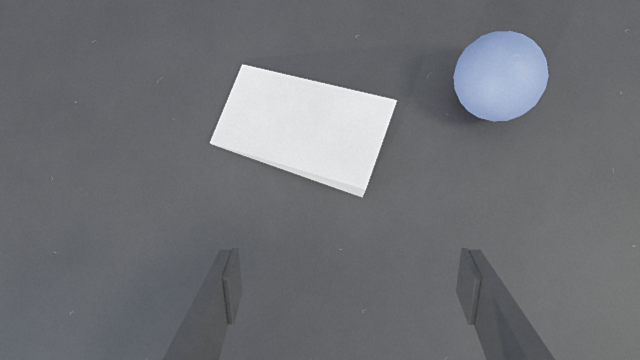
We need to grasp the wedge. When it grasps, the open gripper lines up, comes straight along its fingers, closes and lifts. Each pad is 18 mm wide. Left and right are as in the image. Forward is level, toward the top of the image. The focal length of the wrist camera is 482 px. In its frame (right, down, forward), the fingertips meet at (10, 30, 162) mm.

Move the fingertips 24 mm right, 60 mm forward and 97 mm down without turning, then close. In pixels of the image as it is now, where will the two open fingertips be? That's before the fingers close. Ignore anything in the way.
(319, 160) and (451, 160)

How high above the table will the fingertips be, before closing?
19 mm

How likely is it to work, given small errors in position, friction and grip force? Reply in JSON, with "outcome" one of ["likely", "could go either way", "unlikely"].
{"outcome": "unlikely"}
